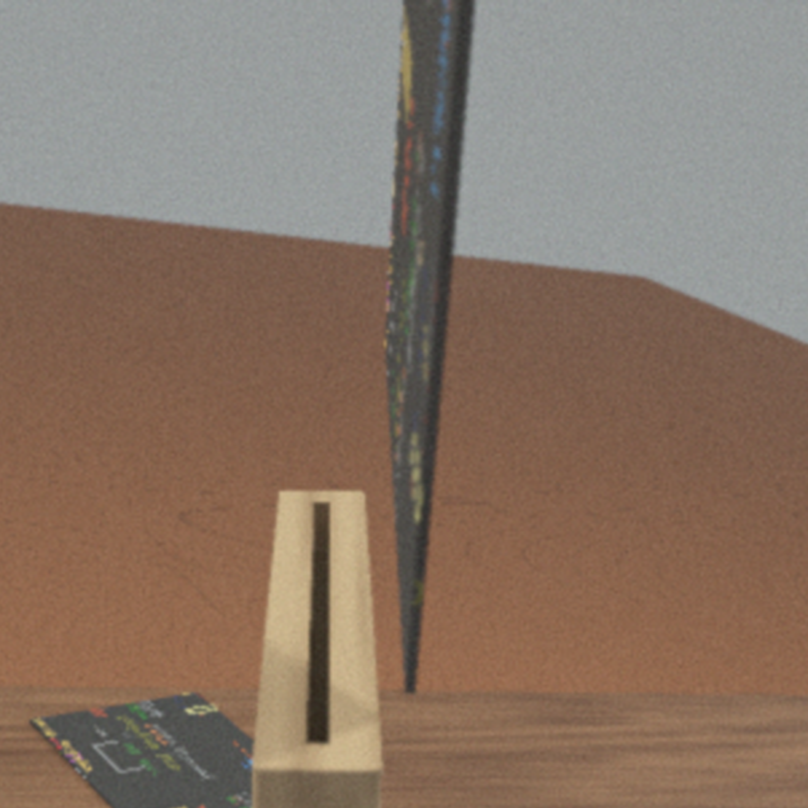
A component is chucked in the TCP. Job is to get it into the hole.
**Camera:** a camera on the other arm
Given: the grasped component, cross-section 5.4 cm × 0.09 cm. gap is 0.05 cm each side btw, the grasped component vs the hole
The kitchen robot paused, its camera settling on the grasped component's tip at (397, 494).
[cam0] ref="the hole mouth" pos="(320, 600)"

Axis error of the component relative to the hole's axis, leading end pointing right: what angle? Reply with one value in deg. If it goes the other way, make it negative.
-1
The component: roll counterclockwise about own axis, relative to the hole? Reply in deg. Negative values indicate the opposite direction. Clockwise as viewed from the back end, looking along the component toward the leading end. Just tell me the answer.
0
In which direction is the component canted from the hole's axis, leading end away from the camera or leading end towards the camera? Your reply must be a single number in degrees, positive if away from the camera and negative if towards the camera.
17
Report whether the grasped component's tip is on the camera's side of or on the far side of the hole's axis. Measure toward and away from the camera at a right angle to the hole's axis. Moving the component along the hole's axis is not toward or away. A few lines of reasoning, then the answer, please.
Leading end at (397, 494), hole at (320, 600)
Gap along the axis ≈ 9.1 mm
Pushed straight in, it lands at (394, 584)
Its miss has a component of 17.3 px away from the camera
Scale that way ≈ 4.14 px/mm
Offset = 17.3 / 4.14 = 4.2 mm
Final answer: Far side
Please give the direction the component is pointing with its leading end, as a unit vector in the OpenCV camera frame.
[-0.01, 0.74, 0.67]
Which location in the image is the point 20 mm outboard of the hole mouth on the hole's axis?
(321, 390)
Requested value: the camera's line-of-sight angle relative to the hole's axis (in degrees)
67°
